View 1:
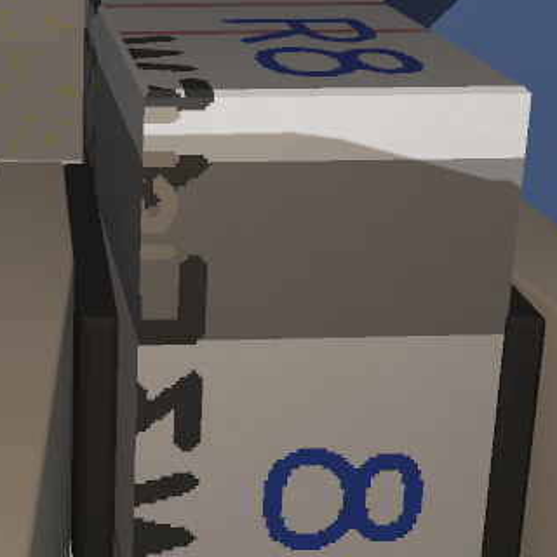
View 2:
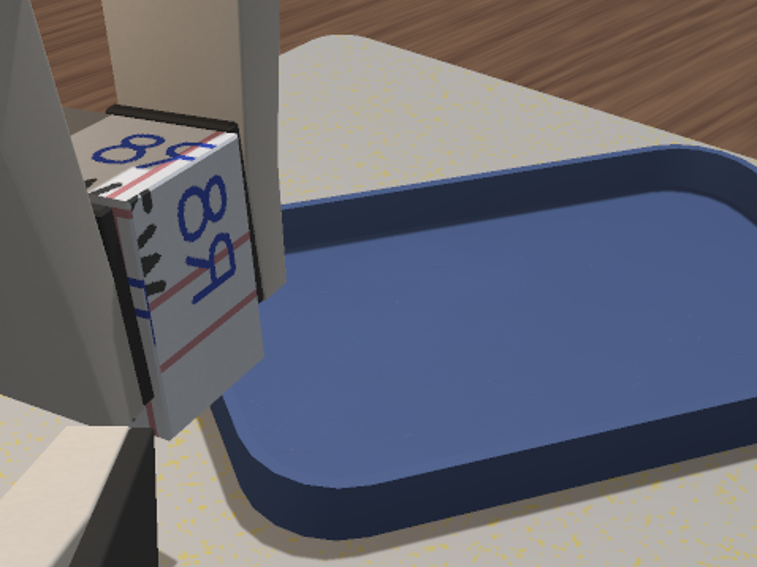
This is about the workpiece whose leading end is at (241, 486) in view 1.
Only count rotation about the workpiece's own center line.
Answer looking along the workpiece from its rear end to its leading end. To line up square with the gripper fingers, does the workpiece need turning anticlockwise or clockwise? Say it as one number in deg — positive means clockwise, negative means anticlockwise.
2

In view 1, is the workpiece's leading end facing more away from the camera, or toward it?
away
